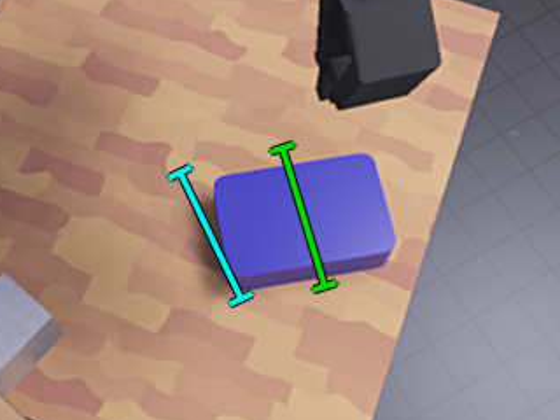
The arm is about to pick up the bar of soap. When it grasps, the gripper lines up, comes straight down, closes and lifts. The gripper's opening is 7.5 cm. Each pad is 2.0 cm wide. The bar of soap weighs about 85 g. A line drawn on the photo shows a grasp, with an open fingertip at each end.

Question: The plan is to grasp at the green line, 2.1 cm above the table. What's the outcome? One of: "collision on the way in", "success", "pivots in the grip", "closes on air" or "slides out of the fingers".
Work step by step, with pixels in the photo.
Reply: Open fingertips: [282, 148] and [324, 286]
Way in: clear.
The fingers overlap it by 0.3 cm from their tips.
Width at the pads: 5.4 cm
Once gripped, the pads press on it head-on.
Weight: about 85 g
Center of mass: [301, 221], 0.0 cm horizontally from the middle of where it's gripped
The pads can hold that.
Answer: success
